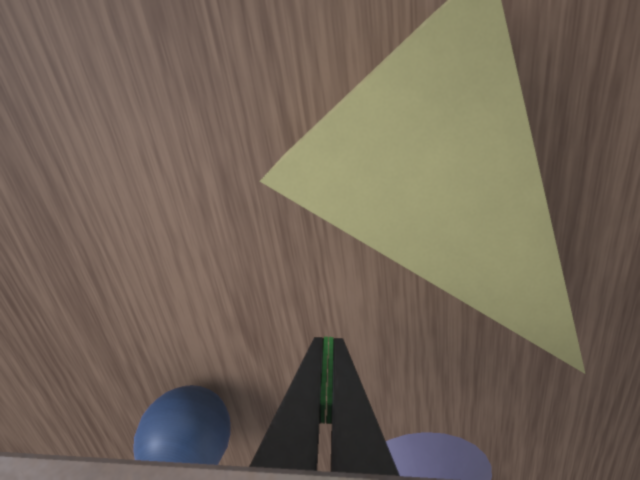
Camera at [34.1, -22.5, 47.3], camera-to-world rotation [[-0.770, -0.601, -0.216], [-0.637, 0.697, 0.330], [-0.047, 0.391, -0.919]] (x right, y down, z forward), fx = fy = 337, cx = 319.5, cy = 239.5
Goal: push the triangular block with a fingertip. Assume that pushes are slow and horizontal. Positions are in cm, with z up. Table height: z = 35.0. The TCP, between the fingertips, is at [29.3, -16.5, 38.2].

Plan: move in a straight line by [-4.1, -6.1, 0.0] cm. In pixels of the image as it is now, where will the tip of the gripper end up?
[560, 299]

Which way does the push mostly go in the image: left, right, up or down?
right

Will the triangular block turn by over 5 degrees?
Yes
